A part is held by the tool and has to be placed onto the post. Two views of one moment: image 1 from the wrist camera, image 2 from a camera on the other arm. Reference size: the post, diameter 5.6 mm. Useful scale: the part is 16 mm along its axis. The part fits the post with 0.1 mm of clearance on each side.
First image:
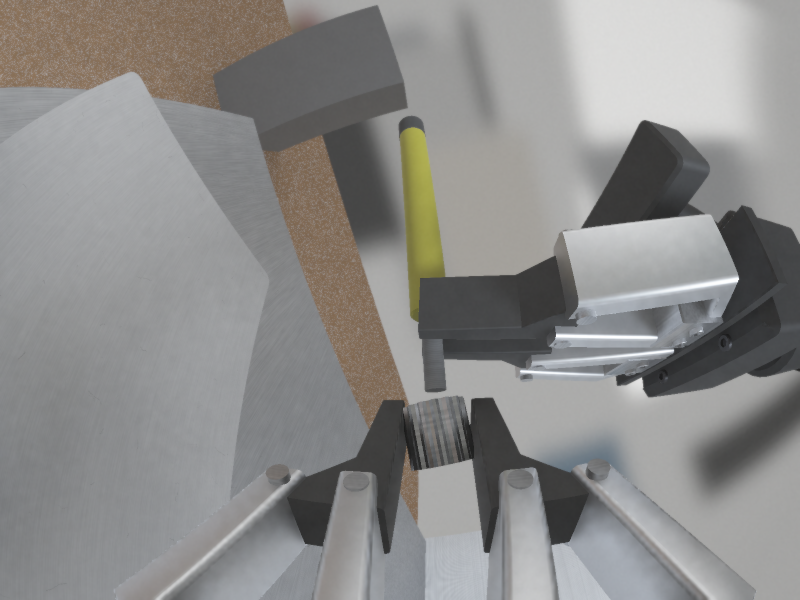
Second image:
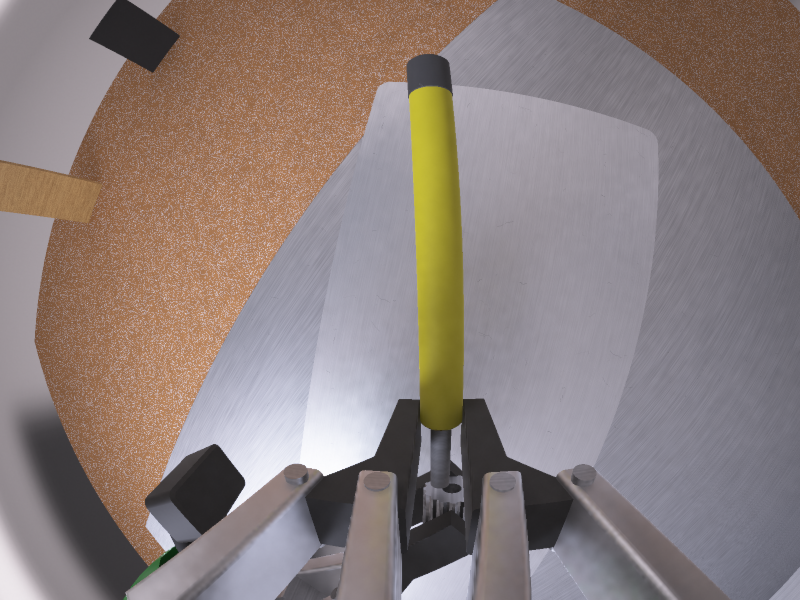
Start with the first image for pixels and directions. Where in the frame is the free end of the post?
(435, 390)
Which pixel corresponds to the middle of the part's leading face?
(432, 404)
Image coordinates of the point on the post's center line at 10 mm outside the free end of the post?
(438, 428)
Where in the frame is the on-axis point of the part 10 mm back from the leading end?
(439, 441)
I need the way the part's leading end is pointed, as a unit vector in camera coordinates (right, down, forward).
[-0.17, -0.87, 0.47]
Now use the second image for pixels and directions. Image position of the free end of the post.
(439, 482)
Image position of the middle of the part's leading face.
(451, 488)
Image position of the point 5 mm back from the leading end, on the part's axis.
(451, 501)
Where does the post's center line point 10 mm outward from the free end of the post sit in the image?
(438, 506)
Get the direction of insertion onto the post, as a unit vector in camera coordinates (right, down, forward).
[-0.04, -0.99, -0.12]
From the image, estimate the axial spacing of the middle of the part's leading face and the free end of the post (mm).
3.1
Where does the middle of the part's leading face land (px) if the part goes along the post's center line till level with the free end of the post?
(452, 480)
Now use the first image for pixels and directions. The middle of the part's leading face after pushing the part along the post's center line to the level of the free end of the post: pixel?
(431, 393)
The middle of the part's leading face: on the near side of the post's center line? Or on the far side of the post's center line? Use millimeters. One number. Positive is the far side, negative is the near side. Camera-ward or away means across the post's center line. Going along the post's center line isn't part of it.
3.7
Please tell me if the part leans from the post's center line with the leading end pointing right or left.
left
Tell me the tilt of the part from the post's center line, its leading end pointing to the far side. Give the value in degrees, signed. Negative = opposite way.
0
